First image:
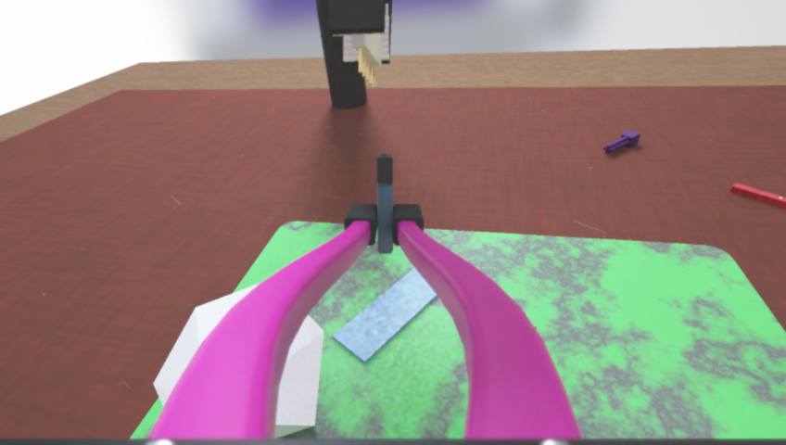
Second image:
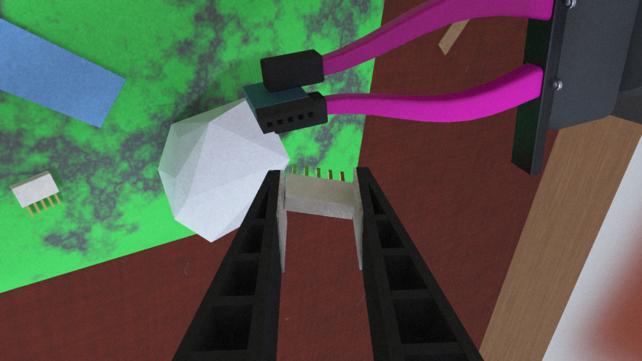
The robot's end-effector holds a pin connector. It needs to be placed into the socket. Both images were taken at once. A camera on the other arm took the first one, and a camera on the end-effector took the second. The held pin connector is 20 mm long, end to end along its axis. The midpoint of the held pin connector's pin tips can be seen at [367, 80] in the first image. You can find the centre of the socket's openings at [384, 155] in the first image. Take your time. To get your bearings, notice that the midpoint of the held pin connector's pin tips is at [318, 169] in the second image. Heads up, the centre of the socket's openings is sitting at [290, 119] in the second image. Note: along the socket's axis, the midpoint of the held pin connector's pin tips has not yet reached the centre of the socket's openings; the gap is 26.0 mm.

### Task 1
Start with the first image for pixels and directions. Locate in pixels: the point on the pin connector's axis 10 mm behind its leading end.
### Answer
[367, 52]
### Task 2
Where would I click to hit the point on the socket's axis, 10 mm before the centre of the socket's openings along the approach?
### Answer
[384, 127]
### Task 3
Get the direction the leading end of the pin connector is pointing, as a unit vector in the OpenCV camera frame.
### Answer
[0.01, 1.00, -0.04]
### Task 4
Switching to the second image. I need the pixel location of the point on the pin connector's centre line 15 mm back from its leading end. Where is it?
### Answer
[319, 197]
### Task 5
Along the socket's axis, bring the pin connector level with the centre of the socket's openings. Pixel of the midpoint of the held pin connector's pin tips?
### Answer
[295, 134]
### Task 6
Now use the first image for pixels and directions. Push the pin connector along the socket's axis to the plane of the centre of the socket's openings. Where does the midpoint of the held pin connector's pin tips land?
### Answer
[368, 155]
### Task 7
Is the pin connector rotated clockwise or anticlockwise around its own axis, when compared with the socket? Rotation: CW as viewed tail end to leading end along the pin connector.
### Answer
clockwise
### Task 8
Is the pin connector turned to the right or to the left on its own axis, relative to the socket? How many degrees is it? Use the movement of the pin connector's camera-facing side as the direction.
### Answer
left, 17 degrees
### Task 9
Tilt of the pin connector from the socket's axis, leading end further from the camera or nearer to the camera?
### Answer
nearer
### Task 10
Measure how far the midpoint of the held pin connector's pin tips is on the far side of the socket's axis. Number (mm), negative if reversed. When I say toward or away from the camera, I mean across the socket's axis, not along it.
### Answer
-0.8
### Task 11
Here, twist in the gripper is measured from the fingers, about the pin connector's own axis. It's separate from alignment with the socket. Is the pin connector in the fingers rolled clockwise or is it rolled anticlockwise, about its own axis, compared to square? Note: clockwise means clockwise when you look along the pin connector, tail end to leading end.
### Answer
clockwise
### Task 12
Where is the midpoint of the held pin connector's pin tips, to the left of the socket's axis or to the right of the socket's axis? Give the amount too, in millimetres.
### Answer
left, 5.7 mm
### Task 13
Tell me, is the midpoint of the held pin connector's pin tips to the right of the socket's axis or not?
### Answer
no
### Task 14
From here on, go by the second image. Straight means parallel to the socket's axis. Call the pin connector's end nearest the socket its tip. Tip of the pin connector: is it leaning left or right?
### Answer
Right.
